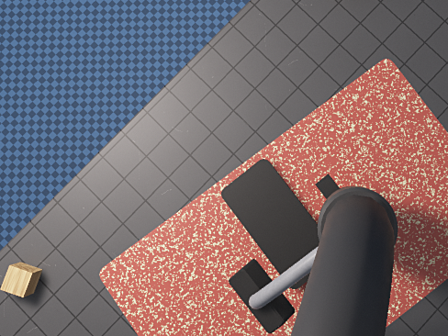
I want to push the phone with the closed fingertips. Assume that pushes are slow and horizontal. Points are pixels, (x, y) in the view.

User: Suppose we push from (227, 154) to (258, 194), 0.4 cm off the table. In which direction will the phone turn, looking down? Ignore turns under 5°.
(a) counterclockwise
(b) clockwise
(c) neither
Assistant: c
